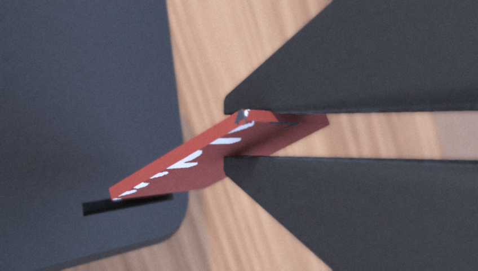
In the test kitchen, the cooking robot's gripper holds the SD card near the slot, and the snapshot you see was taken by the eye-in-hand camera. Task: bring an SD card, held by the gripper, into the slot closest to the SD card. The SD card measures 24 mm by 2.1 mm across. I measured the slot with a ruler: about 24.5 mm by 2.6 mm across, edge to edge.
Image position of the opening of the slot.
(131, 201)
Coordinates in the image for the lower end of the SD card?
(160, 188)
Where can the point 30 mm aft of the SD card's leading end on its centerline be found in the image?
(281, 122)
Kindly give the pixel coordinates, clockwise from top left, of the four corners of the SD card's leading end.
(108, 188), (201, 179), (204, 189), (111, 200)
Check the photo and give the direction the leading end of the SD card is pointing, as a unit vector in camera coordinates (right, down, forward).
[-0.72, 0.40, 0.57]
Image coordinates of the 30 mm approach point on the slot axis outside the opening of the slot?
(247, 191)
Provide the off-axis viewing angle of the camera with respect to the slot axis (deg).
41°
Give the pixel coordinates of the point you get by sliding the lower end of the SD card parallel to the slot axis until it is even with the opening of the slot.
(118, 193)
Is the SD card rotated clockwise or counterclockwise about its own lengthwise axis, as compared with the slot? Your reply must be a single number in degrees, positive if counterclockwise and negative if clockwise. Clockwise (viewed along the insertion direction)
-2
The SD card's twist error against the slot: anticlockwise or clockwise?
The twist error is clockwise.
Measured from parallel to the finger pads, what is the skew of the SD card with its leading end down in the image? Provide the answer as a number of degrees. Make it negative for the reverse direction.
+24
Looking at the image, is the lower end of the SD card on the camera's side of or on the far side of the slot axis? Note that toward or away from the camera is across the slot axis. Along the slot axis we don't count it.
Camera's side
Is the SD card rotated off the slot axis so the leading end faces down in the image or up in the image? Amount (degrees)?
Down, 17°
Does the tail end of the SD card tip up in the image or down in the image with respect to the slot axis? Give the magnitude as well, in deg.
Up, 17°
